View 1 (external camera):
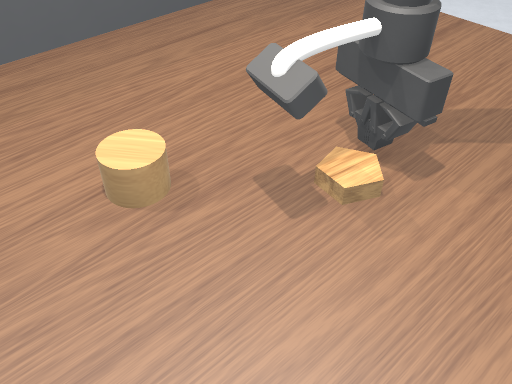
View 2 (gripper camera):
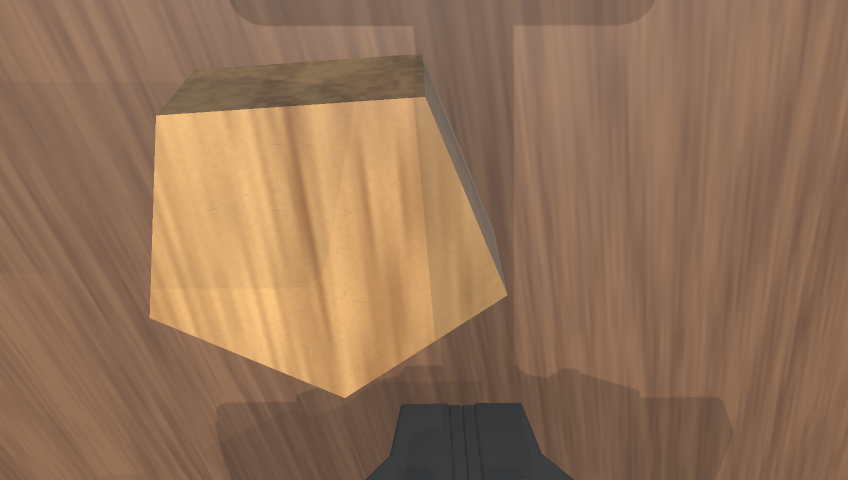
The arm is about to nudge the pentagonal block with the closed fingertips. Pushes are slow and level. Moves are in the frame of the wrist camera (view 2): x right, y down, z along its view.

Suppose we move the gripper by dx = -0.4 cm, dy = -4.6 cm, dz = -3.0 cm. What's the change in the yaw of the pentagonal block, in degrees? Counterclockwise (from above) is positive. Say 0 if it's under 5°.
27

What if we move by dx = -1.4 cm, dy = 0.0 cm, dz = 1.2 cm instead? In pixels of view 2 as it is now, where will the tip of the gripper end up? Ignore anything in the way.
(394, 426)

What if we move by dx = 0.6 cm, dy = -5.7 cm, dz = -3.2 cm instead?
(505, 155)

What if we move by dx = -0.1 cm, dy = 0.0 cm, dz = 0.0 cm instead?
(453, 443)

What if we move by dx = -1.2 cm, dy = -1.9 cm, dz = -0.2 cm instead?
(400, 355)

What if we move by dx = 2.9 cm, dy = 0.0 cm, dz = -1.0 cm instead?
(610, 459)
